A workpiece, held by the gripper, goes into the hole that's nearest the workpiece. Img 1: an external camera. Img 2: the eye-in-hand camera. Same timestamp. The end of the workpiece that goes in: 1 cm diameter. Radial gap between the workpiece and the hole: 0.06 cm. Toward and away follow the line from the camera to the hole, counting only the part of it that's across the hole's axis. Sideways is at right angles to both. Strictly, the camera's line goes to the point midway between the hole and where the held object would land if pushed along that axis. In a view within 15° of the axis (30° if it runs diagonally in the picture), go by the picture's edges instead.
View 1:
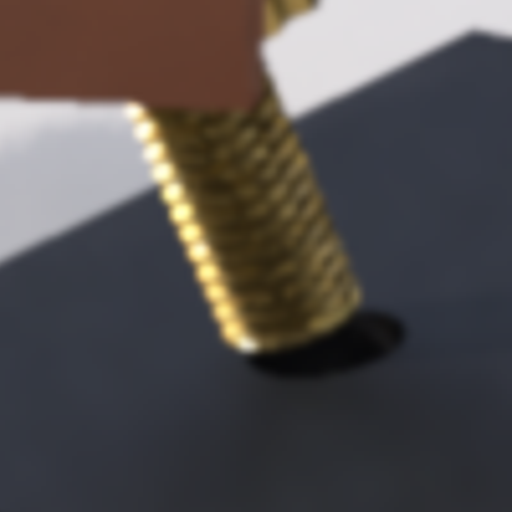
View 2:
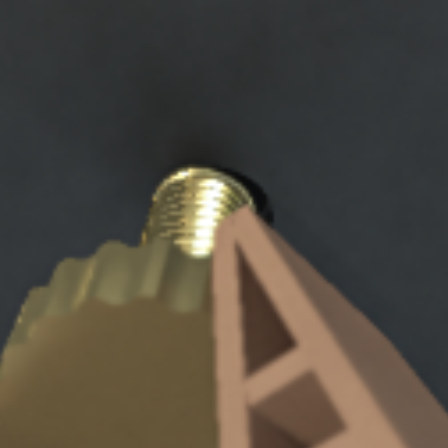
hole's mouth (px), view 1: (327,343)
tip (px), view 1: (295,317)
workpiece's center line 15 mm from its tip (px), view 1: (217,133)
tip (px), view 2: (204,213)
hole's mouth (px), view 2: (213,216)
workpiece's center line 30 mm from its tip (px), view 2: (150,425)
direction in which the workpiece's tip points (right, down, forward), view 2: [0.23, -0.37, 0.90]
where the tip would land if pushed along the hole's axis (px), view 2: (204,200)
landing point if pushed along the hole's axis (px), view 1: (301,342)
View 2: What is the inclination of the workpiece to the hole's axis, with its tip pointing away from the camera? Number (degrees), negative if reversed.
5
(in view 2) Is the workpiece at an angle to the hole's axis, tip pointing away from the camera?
yes
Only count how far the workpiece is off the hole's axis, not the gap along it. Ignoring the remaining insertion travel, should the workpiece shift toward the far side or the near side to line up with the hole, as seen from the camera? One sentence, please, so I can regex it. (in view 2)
It should shift toward the far side.
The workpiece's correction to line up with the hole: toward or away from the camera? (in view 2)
Away
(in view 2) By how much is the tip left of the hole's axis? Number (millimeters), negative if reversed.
1
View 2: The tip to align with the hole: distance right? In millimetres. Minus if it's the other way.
1
